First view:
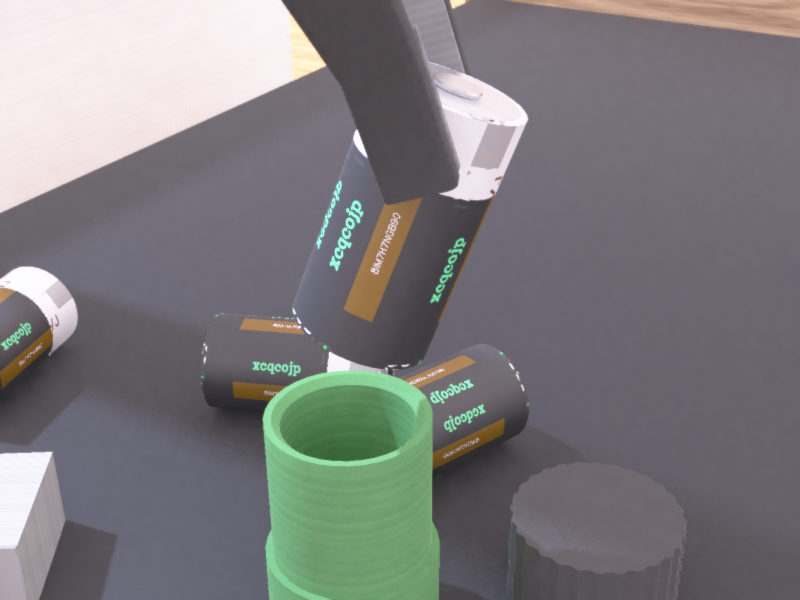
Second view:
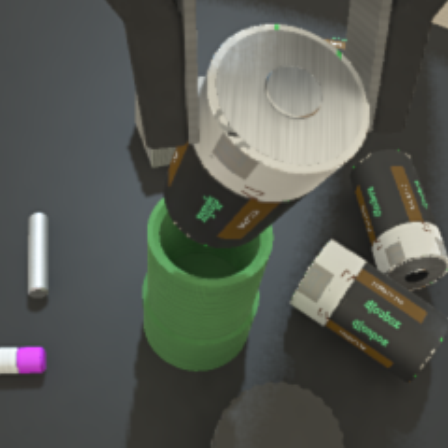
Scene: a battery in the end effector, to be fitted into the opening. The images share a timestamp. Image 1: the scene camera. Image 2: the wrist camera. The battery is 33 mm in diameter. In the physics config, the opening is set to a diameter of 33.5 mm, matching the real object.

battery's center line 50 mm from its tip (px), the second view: [274, 117]
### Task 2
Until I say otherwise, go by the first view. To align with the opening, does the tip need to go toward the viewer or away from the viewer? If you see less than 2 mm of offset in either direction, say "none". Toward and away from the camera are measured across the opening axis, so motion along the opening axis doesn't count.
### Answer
none
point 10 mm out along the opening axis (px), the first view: [346, 380]
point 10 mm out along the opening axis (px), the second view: [213, 213]
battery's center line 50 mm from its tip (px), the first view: [436, 135]
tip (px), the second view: [220, 193]
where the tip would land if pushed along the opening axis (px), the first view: [361, 416]
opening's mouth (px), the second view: [210, 231]
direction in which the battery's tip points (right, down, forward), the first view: [-0.35, 0.84, 0.42]
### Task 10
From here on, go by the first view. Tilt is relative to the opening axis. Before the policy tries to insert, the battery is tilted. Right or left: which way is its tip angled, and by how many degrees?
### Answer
Left, 21 degrees
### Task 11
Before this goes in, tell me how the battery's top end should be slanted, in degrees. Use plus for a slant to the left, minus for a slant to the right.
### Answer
+21°
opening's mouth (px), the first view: [348, 415]
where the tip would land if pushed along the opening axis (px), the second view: [212, 240]
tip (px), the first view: [359, 329]
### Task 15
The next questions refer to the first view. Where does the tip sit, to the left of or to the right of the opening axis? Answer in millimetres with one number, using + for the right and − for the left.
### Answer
3.3
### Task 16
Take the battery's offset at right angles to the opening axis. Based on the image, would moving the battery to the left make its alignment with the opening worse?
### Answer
No
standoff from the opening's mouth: 24.2 mm
